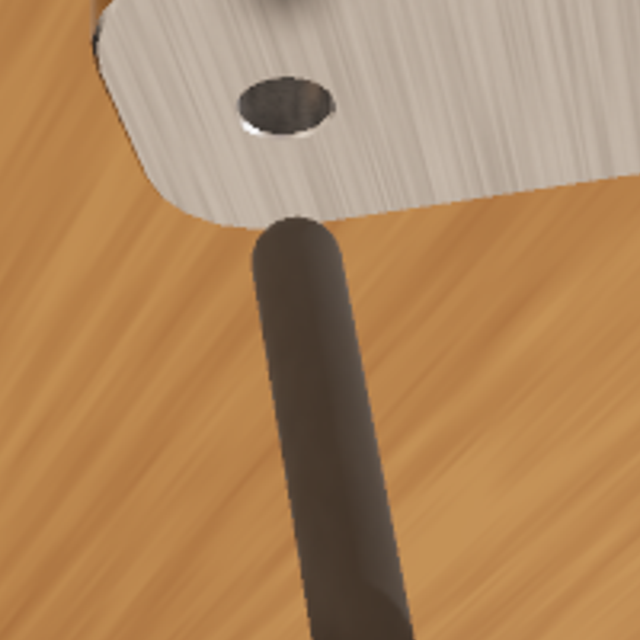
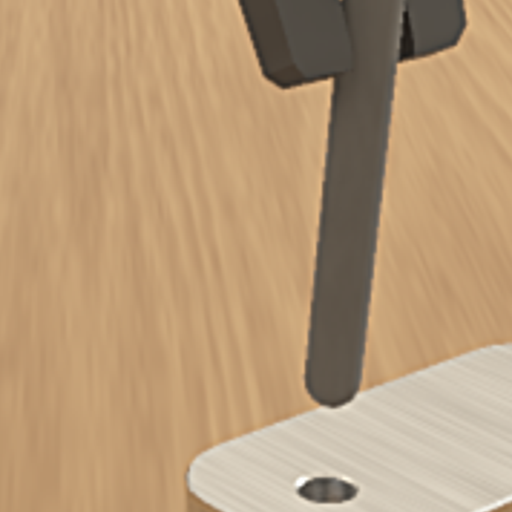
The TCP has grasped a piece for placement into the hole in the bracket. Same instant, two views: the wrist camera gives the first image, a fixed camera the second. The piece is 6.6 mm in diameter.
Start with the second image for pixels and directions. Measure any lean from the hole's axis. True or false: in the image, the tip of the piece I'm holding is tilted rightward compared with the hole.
False
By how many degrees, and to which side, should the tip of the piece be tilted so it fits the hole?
4.2° to the right
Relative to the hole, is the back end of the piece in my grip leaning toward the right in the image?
Yes
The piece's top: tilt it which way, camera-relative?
Toward the camera.
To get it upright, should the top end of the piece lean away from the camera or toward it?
toward
